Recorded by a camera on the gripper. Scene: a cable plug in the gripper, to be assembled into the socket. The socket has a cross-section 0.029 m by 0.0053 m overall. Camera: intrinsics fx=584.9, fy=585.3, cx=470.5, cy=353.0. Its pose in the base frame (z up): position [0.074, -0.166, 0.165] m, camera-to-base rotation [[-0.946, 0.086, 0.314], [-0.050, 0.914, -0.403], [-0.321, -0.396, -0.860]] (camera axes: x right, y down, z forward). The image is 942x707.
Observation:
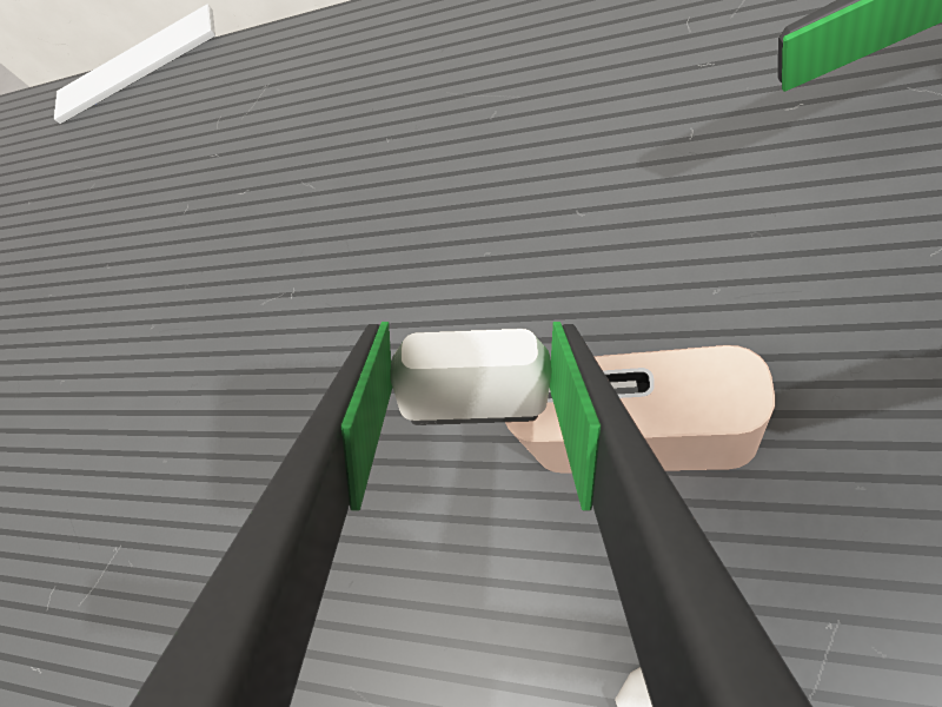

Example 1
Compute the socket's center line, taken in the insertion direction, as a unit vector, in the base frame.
[0.00, 0.00, -1.00]
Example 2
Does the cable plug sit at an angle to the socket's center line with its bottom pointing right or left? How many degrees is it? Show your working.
Bottom at (474,414)
20 mm back along its center line: (470,367)
If it were straight, that would be at (441,382)
The difference has a component of 27.0 px right
At about 4.83 px/mm, that's 27.0 / 4.83 = 5.6 mm
Its upper end leans asin(5.6 / 20) = 16° that way, so its bottom points left
Answer: Left, 16°
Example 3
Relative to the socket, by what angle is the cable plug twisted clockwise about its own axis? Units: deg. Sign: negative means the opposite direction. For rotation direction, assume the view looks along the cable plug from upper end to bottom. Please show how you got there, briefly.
Across its bottom, its midline runs from (410,416) to (537,412)
Matched to the socket, that would run from (411,410) to (537,417)
So it's rolled about 6° counterclockwise
Answer: -6
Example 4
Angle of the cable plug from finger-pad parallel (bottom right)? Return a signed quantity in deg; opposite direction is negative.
2
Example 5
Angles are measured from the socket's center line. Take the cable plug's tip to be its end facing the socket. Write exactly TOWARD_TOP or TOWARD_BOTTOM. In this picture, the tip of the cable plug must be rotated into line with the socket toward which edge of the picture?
TOWARD_TOP
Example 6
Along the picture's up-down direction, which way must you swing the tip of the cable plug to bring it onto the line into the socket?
Upward
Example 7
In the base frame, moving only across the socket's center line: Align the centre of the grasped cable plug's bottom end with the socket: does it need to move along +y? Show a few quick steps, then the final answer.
Move right ≈ 23.9 mm, along [-1.00, -0.05, 0.00]
Move toward the bottom of the picture ≈ -8.6 mm, along [-0.05, 1.00, 0.00]
y: 23.9 × -0.05 + -8.6 × 1.0 = -9.8 mm
Answer: No
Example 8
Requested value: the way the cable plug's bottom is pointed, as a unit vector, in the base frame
[0.27, 0.16, -0.95]
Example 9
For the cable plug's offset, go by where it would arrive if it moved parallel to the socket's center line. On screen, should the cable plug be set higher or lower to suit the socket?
higher
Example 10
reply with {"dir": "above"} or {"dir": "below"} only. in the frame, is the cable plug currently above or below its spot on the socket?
{"dir": "below"}
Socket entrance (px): (586,385)
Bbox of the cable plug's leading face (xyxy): [411, 403, 537, 425]
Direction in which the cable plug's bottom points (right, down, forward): [0.04, 0.55, 0.83]
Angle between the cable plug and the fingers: 58°
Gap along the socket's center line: 12.7 mm
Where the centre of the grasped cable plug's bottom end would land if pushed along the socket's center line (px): (490,430)
